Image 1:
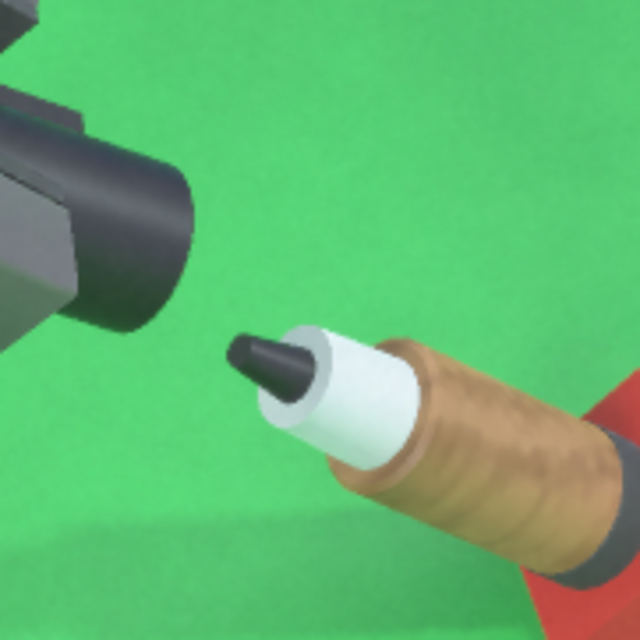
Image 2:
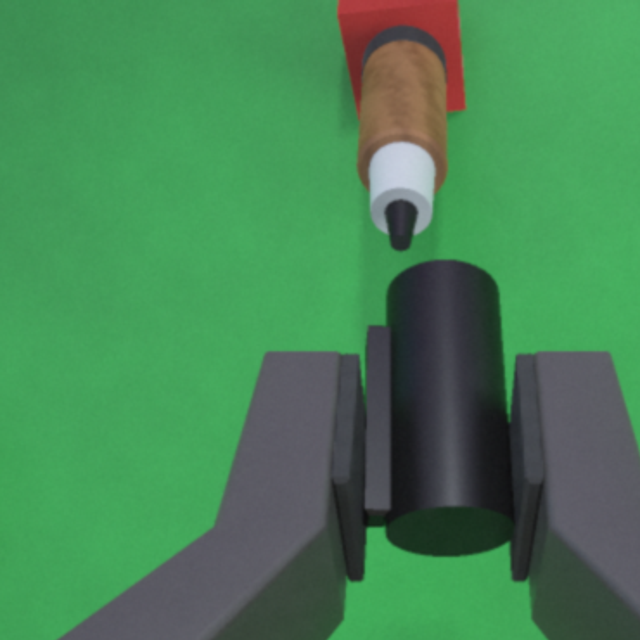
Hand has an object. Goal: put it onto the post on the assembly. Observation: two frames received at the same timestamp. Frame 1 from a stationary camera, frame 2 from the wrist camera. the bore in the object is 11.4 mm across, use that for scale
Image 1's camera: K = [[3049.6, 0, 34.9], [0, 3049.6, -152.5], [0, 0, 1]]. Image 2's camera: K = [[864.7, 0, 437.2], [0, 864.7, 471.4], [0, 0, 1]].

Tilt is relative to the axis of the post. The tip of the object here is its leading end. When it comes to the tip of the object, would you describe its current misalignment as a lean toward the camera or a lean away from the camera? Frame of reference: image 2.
Toward

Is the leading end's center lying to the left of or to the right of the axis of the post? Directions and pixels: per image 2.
Right

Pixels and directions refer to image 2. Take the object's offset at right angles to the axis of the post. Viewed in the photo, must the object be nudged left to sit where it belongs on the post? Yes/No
Yes

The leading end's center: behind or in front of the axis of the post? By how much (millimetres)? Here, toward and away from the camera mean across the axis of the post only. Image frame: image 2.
In front, 11 mm

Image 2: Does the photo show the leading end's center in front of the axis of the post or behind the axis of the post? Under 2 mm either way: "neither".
In front
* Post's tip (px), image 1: (238, 350)
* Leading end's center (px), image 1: (144, 248)
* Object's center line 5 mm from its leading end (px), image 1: (90, 230)
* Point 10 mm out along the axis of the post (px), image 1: (149, 309)
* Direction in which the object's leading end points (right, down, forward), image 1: [0.83, 0.33, 0.45]
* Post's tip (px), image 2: (400, 243)
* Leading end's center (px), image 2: (442, 295)
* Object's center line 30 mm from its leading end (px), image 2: (450, 525)
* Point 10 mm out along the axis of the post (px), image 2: (399, 293)
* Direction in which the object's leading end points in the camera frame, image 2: [-0.02, -0.89, 0.45]
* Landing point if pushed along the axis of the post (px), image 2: (440, 182)
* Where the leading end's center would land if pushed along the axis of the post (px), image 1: (338, 338)
